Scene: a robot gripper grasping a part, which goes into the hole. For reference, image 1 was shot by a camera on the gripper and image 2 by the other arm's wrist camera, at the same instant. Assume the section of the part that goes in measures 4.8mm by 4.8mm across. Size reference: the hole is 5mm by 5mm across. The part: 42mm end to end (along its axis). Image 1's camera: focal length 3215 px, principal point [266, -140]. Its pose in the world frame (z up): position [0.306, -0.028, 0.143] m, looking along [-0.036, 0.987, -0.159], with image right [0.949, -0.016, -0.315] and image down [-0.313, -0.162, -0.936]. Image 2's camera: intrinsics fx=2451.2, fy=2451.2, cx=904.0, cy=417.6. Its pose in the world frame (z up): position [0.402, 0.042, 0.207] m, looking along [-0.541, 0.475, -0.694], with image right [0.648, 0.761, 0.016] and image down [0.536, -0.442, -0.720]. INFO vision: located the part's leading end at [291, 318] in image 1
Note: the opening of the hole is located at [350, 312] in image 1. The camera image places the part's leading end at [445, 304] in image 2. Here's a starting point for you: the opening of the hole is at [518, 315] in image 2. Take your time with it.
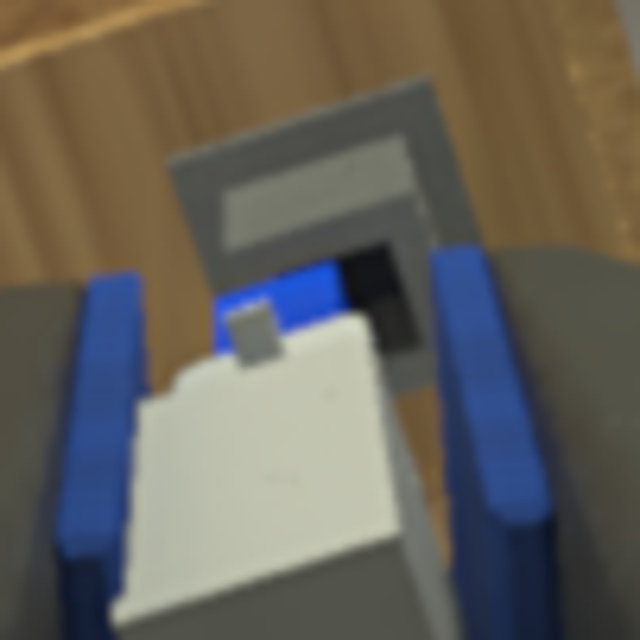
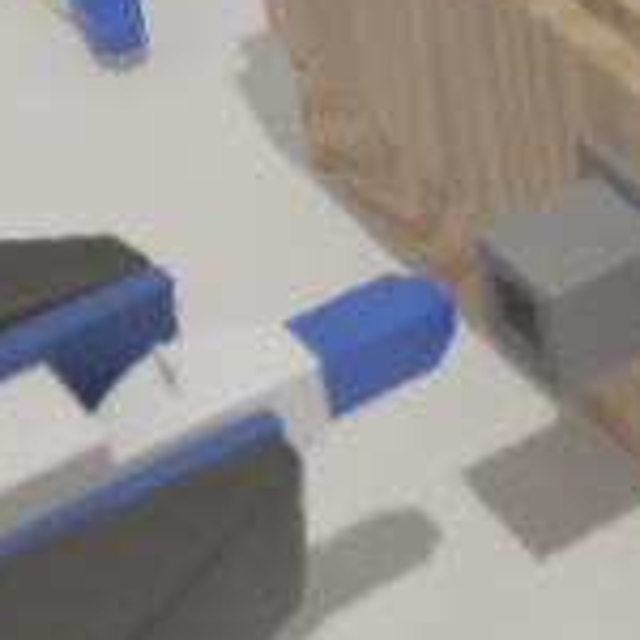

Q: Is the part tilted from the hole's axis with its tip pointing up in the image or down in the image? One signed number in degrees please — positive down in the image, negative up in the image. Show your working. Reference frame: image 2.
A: Tip at [445, 304]
20 mm back along its center line: [155, 447]
If it were straight, that would be at [155, 447]
The difference has a component of 0.0 px down in the image
At about 17.17 px/mm, that's 0.0 / 17.17 = 0.0 mm
Its back end leans asin(0.0 / 20) = 0° that way
So: 0
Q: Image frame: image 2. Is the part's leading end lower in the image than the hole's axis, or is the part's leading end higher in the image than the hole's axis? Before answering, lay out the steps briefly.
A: Tip at [445, 304], hole at [518, 315]
Gap along the axis ≈ 3.9 mm
Pushed straight in, it lands at [496, 278]
Its miss has a component of 42.5 px up in the image
Scale that way ≈ 15.89 px/mm
Offset = 42.5 / 15.89 = 2.7 mm
So: Higher
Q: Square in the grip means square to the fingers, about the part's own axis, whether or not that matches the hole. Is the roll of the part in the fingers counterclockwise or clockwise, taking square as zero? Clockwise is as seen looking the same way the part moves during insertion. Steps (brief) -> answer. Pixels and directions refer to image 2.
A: Across its tip, its midline runs from [442, 289] to [447, 319]
Square in the fingers, that would run from [445, 292] to [444, 316]
So it's rolled about 14° counterclockwise
So: Counterclockwise
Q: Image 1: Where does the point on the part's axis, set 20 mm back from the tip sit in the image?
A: [305, 496]
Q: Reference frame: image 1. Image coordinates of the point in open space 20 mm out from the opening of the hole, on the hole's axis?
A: [373, 482]
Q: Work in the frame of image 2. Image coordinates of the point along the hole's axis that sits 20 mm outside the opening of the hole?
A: [237, 457]
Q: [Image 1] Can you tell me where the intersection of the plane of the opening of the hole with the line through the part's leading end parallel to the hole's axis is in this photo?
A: [289, 290]
